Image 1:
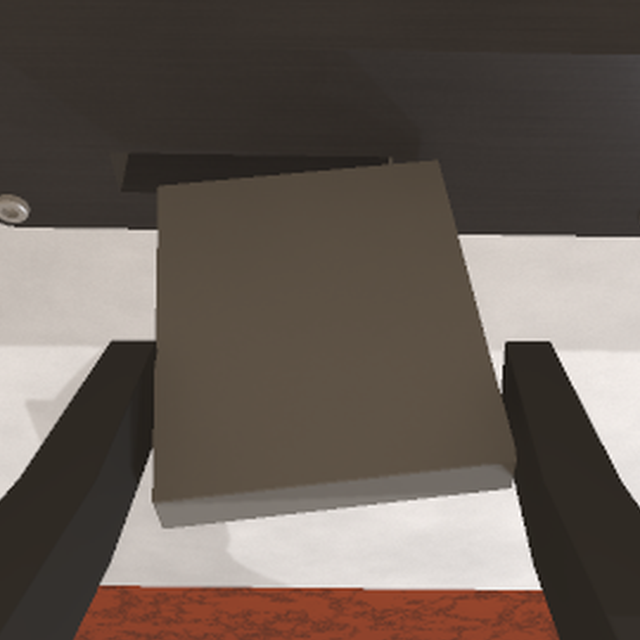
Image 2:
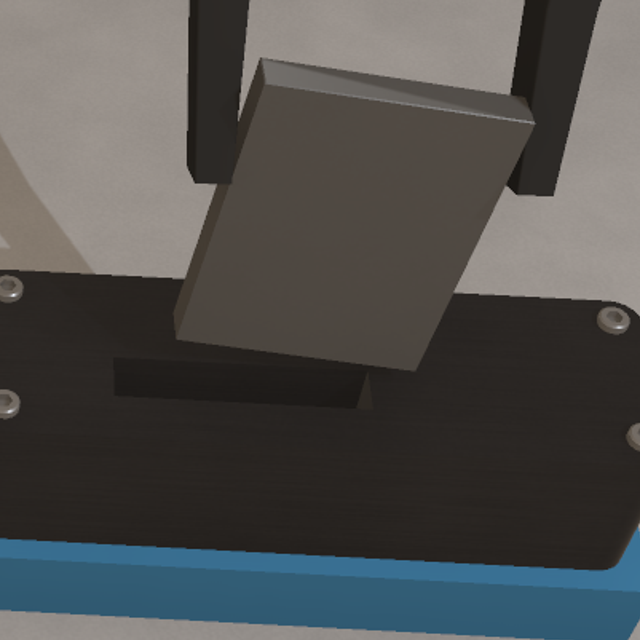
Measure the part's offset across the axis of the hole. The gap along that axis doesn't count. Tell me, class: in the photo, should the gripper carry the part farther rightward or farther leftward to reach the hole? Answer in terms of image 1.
It should carry it farther leftward.
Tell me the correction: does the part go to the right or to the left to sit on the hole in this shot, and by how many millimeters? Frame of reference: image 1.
To the left, 7.5 millimeters
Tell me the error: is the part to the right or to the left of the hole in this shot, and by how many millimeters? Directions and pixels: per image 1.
To the right, 7.5 millimeters
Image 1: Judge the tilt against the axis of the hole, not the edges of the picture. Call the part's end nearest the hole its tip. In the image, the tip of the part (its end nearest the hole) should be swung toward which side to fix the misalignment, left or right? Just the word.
right
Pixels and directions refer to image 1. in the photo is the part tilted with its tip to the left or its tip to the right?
left
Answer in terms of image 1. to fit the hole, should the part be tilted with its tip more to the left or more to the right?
right
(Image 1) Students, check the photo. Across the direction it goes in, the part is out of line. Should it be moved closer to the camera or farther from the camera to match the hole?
Farther
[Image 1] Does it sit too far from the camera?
No.
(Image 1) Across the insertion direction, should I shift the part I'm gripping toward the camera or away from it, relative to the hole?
I should shift it away from the camera.
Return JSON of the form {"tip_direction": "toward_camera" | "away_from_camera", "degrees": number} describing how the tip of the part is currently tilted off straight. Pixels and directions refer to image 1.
{"tip_direction": "away_from_camera", "degrees": 5}
